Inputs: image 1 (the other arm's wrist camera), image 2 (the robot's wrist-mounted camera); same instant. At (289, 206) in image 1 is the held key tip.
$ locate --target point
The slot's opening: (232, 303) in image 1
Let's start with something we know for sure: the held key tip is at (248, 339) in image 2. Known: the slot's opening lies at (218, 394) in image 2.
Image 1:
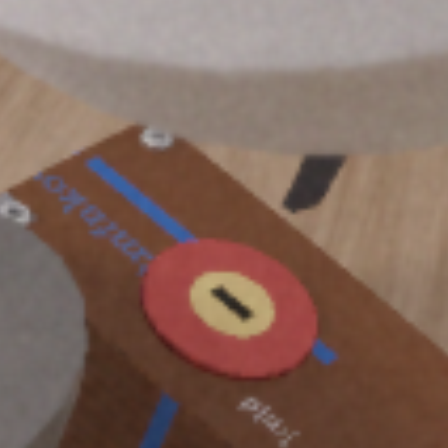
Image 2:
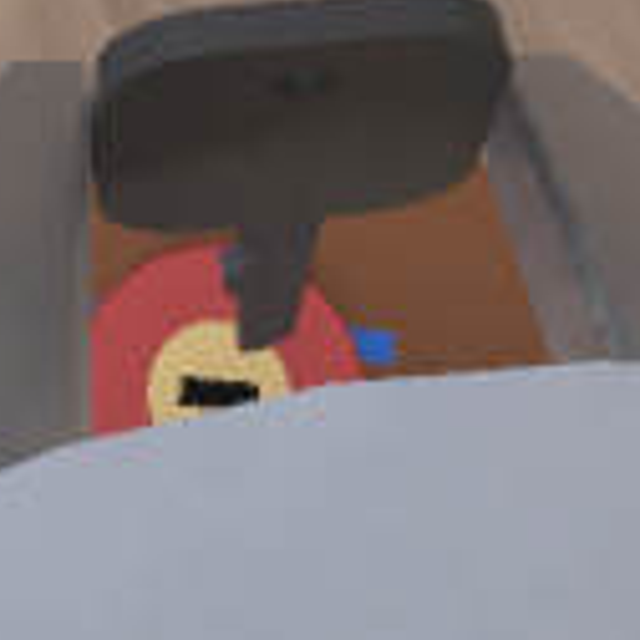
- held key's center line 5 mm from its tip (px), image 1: (305, 178)
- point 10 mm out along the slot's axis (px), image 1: (254, 256)
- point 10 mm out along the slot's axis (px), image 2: (225, 374)
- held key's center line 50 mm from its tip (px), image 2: (309, 40)
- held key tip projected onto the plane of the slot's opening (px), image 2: (231, 383)
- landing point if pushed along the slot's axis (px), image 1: (242, 305)
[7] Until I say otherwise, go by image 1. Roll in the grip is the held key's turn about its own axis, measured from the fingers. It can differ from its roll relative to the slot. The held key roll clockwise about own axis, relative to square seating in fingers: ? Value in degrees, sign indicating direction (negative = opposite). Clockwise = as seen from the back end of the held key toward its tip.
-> -6.1
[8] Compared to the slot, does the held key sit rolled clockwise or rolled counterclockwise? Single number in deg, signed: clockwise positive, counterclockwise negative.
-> -11.8
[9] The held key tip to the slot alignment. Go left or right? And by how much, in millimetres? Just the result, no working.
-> left, 1.4 mm
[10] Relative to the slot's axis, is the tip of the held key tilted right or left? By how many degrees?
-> left, 3.4°
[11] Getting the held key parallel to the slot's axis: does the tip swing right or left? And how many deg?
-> right, 3.4°
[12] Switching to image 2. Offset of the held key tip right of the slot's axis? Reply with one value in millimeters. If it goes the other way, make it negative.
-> +1.2
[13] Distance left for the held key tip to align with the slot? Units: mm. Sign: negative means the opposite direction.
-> +1.2
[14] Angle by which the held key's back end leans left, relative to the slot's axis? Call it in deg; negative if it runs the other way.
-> -0.6
